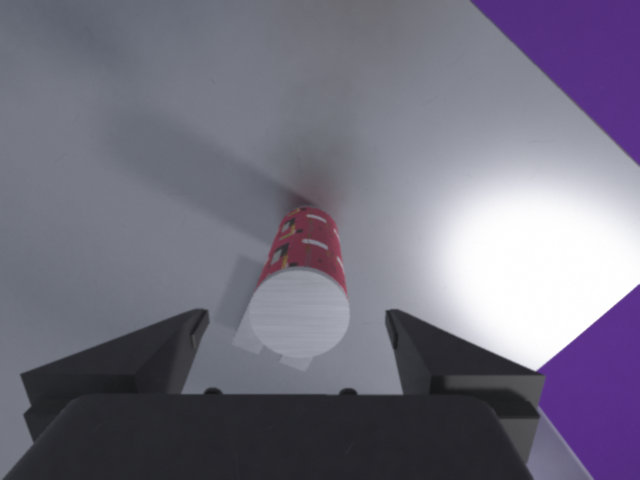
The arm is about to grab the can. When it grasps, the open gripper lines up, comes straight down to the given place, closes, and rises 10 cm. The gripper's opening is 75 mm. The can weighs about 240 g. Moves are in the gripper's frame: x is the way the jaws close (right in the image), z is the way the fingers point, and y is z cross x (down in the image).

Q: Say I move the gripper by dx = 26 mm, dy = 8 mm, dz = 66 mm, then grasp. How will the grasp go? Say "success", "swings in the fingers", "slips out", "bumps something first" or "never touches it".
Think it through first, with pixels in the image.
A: Open fingertips: [285, 268] and [408, 269]
Their height above the table: 99 mm
Way in: a finger hits the can at [276, 302].
Answer: bumps something first

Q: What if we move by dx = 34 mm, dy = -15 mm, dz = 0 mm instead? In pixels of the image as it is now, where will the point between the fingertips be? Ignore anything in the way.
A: [378, 285]

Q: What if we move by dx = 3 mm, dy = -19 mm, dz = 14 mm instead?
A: [305, 261]

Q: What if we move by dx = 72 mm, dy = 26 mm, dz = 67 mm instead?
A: [418, 294]

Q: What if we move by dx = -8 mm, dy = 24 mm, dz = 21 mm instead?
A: [284, 334]

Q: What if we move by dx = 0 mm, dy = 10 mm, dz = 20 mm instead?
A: [300, 310]

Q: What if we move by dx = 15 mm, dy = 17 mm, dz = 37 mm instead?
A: [329, 306]

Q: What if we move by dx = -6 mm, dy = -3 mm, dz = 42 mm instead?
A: [290, 269]

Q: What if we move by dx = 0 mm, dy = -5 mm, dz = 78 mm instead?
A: [304, 242]
